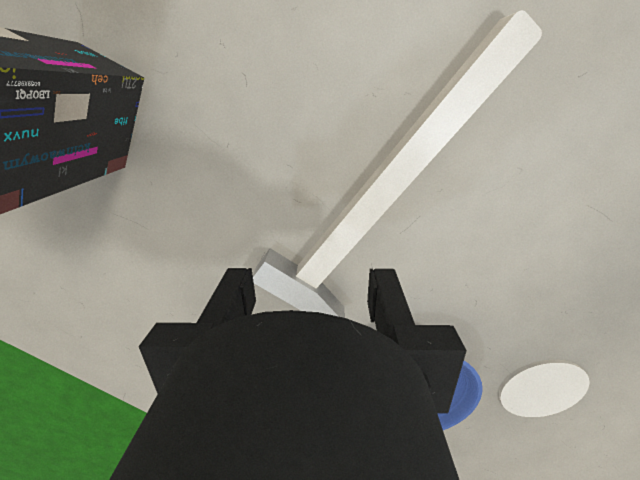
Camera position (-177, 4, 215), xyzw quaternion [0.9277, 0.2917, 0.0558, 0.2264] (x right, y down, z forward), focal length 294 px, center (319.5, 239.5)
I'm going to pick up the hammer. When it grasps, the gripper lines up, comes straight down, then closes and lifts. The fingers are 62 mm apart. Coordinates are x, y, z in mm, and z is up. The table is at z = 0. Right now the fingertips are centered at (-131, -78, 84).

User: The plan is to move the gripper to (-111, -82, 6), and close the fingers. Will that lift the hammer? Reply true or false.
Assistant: true
